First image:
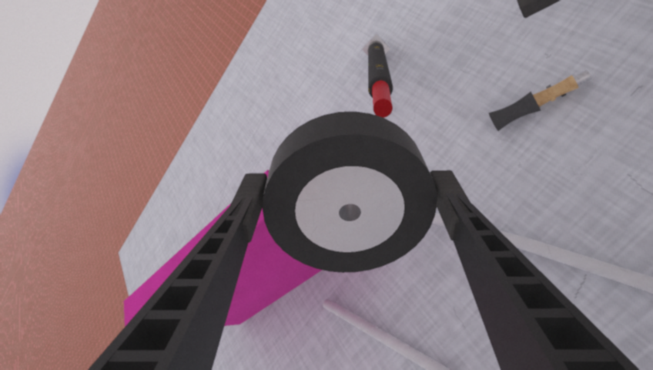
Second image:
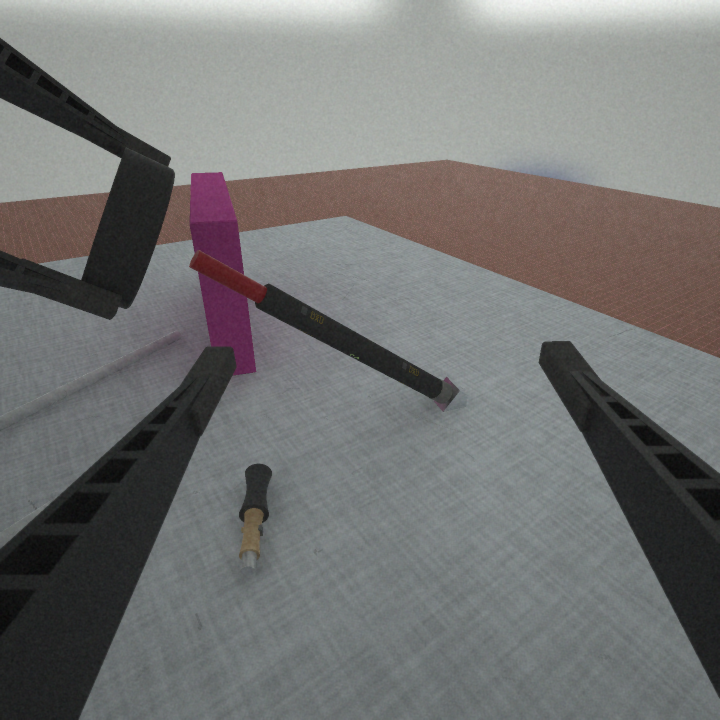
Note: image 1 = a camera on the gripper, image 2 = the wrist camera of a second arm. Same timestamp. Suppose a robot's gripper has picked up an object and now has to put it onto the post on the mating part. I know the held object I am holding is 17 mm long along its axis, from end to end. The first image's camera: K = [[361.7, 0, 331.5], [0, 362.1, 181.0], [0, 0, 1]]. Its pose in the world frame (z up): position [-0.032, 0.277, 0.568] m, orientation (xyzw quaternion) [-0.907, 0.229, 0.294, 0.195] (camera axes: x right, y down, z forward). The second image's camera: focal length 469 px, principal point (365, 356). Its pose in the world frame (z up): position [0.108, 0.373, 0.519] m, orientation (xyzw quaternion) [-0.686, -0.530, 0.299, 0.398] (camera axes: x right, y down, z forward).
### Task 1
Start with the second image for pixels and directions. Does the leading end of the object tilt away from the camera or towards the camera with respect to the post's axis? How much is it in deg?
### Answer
1.5° towards

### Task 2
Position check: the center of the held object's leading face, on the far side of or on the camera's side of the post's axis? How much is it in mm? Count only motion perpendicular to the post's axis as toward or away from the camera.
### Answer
27.1 mm to the far side

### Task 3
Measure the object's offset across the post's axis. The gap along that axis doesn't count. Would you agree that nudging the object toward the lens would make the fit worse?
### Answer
No
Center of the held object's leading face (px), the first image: (346, 183)
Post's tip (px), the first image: (382, 108)
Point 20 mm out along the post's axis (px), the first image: (385, 127)
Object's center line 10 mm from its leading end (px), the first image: (348, 199)
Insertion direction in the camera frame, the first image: [0.09, -0.48, 0.88]
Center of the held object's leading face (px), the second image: (150, 240)
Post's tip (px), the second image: (194, 258)
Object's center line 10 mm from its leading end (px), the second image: (122, 229)
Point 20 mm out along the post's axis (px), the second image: (137, 227)
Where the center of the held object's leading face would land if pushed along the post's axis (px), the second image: (180, 256)
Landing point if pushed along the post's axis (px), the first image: (348, 168)

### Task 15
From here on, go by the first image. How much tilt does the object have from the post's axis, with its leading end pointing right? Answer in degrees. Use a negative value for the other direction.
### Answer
-6.3
